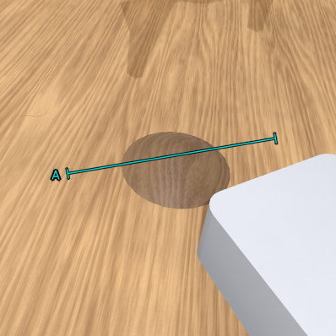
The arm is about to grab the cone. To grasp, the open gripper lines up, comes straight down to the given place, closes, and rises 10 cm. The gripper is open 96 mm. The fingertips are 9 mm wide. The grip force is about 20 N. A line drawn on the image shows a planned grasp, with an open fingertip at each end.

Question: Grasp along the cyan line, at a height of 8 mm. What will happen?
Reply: It slips out of the fingers as they lift.
